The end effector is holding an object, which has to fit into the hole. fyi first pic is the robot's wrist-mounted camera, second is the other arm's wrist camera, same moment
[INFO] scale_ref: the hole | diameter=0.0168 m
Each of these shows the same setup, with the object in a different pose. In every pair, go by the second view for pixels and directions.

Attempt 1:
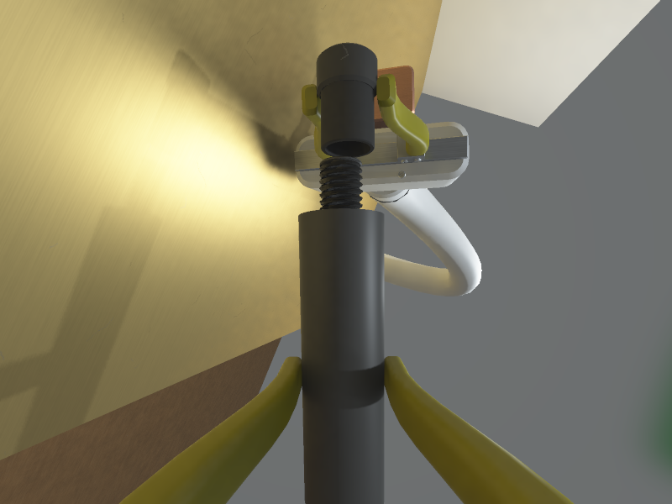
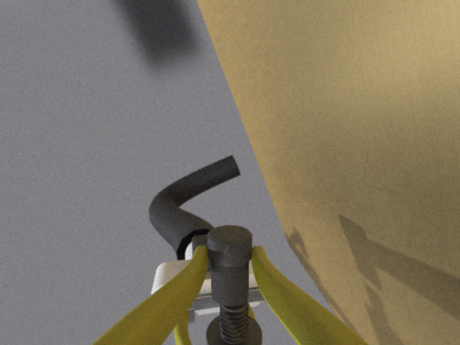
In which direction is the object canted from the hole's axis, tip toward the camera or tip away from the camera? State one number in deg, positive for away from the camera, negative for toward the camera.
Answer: 0
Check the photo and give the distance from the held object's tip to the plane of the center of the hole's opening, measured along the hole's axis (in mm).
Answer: 5.4 mm

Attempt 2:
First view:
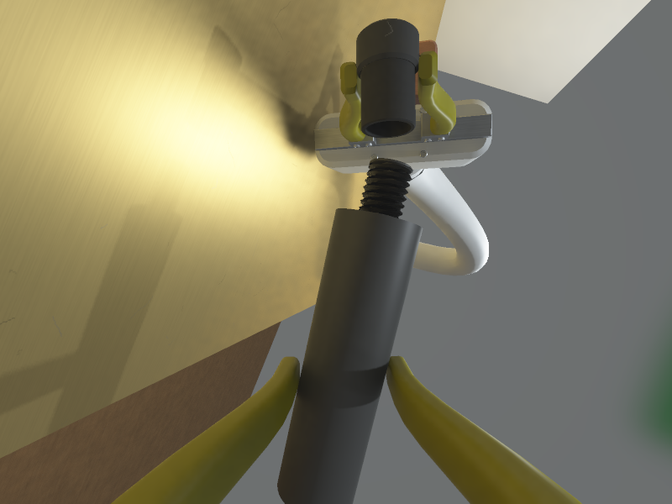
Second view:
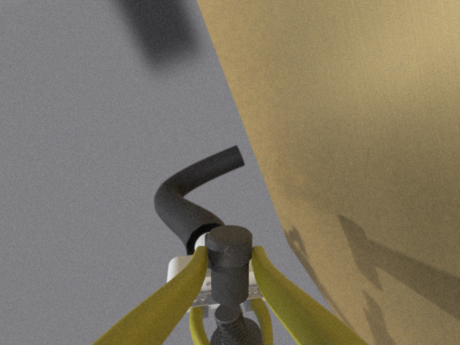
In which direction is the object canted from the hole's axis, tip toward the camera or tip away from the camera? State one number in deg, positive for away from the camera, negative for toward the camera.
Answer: -3
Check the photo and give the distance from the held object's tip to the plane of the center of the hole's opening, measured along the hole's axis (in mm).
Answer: 14.7 mm

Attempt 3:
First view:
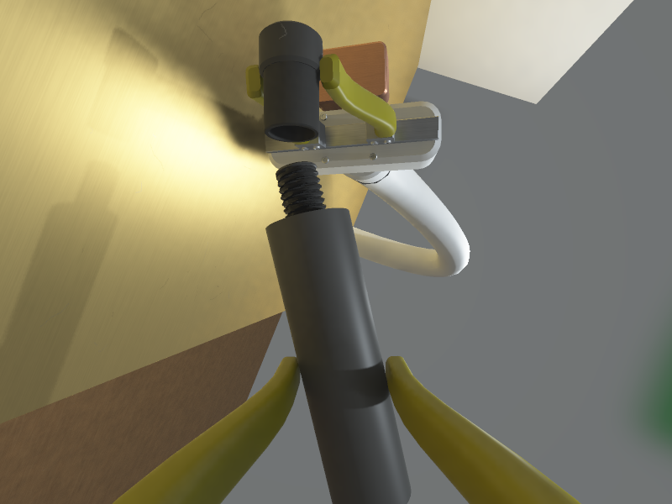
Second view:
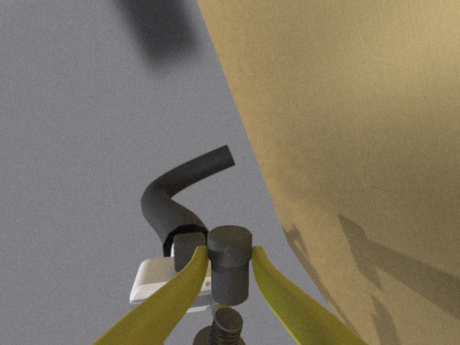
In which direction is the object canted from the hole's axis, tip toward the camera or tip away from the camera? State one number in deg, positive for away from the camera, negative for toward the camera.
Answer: -2
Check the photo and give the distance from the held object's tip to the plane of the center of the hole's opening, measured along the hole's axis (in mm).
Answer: 12.2 mm

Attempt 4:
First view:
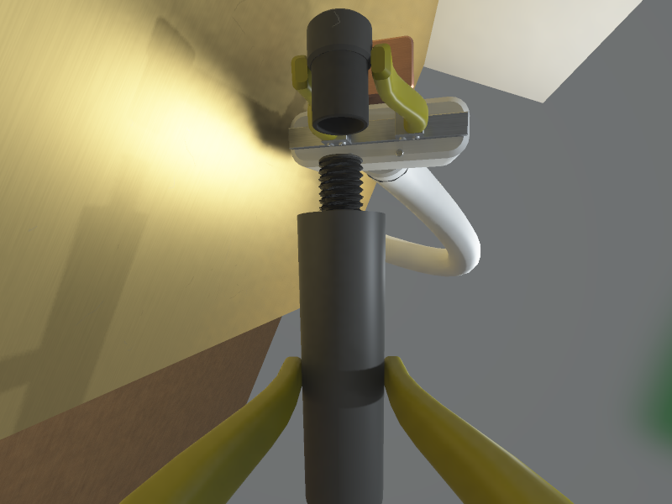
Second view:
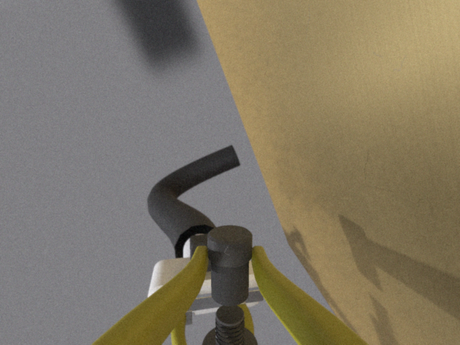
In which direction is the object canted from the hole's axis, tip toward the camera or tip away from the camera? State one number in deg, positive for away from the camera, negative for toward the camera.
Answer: 0
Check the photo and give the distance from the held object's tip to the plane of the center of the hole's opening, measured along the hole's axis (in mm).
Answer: 11.6 mm

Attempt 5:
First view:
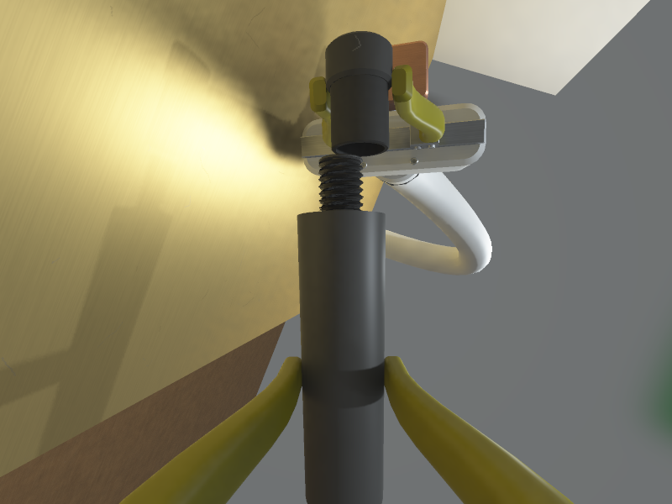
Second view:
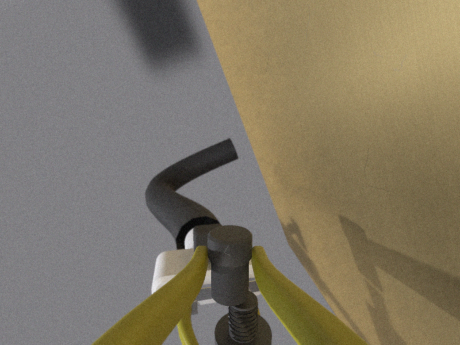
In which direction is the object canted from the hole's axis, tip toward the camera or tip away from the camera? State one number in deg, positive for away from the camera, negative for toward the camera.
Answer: -1
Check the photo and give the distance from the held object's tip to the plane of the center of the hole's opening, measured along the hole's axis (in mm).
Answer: 2.6 mm
